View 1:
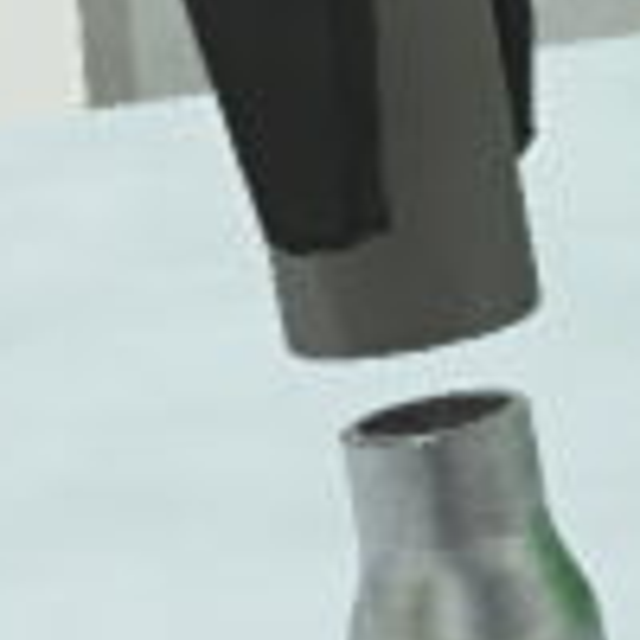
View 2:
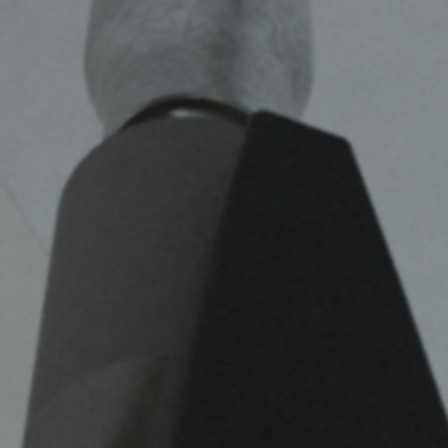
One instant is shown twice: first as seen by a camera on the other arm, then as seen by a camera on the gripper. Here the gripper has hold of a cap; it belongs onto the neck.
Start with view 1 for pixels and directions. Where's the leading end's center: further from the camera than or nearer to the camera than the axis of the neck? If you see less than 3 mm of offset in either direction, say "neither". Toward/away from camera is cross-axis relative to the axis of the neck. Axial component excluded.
neither
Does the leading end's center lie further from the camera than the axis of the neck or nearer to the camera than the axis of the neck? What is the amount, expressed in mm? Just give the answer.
0.2 mm nearer
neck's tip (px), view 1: (434, 414)
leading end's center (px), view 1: (415, 326)
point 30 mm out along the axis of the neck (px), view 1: (366, 49)
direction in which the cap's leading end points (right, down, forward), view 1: [0.15, 0.98, 0.14]
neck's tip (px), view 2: (193, 177)
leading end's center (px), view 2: (188, 230)
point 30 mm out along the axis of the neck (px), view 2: (183, 417)
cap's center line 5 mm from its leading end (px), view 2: (187, 267)
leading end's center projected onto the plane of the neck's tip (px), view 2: (191, 179)
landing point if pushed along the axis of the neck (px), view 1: (431, 415)
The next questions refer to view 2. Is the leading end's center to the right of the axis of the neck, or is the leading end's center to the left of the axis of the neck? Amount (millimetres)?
0.2 mm left
